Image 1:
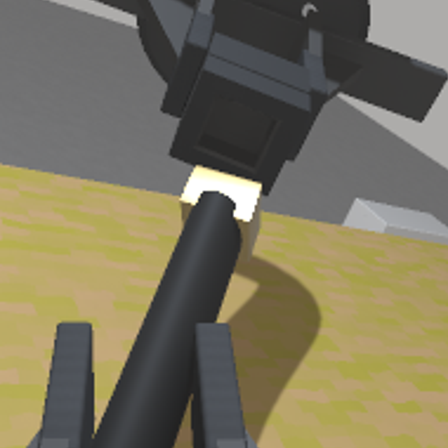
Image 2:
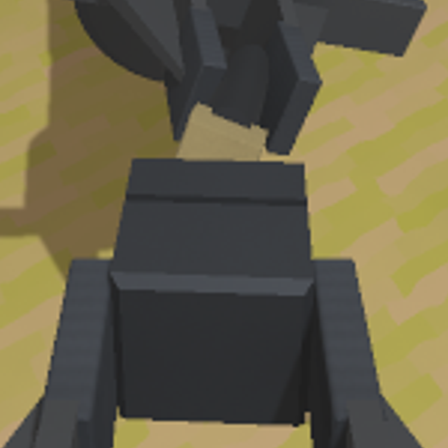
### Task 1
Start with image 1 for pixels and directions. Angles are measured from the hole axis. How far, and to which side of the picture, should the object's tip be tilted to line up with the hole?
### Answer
10° to the left

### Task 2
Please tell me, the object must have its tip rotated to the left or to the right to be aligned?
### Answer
To the left.

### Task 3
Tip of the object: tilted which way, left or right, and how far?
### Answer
10° to the right

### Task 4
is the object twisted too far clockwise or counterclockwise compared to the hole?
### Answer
counterclockwise

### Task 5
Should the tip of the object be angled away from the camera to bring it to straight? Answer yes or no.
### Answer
yes

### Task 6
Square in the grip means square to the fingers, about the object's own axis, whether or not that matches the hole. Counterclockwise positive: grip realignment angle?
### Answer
-6°

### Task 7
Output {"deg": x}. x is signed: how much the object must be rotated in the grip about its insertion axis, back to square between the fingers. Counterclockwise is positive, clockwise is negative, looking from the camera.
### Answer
{"deg": -6}

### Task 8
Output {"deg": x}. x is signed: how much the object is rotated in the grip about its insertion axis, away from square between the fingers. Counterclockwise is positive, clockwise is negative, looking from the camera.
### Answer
{"deg": 6}

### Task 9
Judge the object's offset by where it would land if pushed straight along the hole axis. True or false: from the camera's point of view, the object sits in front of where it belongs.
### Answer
False

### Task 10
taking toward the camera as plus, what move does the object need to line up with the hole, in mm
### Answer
+4.2 mm

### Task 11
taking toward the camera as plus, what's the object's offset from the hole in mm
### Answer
-4.2 mm
